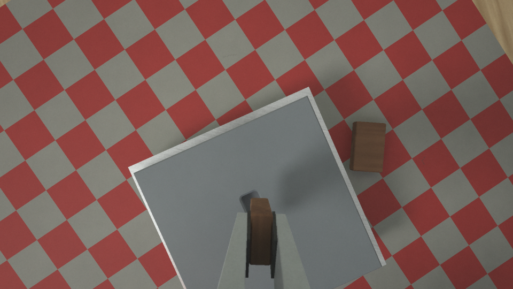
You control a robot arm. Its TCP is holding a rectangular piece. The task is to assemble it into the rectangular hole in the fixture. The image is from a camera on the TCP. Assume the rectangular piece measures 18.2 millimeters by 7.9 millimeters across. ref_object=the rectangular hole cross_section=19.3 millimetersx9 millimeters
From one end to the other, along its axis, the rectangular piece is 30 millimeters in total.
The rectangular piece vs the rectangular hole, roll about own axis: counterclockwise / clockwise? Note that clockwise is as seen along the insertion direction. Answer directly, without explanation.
clockwise

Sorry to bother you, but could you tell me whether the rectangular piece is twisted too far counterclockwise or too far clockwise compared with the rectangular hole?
Clockwise

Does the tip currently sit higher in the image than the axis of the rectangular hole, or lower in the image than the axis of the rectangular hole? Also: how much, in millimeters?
higher, 1 mm

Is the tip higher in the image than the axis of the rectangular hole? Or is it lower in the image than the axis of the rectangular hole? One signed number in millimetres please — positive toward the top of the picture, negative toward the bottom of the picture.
+1

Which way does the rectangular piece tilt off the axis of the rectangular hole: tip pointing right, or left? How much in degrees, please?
0.0 degrees
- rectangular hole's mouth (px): [256, 211]
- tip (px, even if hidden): [258, 217]
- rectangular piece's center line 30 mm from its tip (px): [261, 240]
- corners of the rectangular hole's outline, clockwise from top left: [240, 197], [256, 190], [272, 225], [256, 232]
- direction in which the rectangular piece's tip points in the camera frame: [-0.02, -0.02, 1.00]
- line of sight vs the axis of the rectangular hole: 13.6 degrees

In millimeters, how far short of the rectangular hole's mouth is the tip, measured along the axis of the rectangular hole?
Hard to tell when looking along the axis: probably 5 to 21 mm. A side view would settle it.
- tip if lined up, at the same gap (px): [257, 219]
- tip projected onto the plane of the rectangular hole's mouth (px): [257, 209]
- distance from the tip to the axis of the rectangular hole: 1 mm
